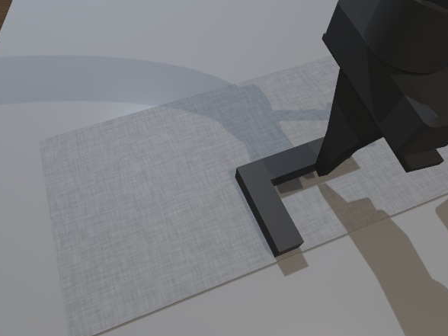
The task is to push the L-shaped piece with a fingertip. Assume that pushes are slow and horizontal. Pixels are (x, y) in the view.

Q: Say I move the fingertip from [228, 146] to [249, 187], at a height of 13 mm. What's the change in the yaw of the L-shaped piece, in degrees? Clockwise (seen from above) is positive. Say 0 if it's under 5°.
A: -18
